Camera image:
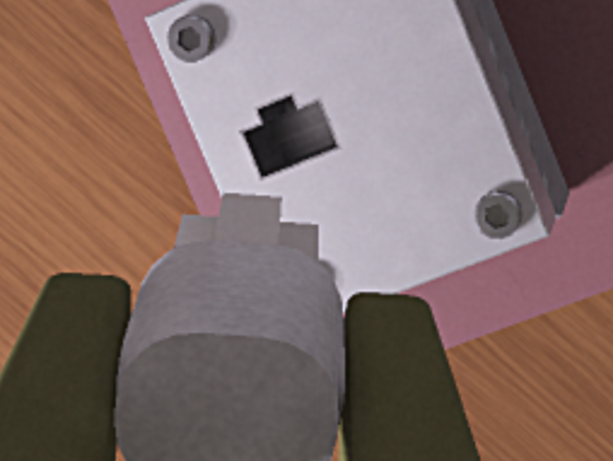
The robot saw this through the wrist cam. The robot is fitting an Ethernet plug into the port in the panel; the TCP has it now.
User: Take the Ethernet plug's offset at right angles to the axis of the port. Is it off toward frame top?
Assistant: Yes
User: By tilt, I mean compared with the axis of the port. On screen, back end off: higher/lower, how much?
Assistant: Lower, 8.2°
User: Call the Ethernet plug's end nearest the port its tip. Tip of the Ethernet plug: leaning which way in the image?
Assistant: Left
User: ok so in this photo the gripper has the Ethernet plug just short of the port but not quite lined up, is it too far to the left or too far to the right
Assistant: too far to the right
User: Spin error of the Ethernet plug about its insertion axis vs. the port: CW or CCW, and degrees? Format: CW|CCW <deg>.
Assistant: CW 28.7
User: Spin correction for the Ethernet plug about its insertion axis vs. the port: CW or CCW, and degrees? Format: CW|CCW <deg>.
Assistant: CCW 28.7
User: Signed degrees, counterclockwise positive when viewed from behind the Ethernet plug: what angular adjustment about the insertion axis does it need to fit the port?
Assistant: +28.7
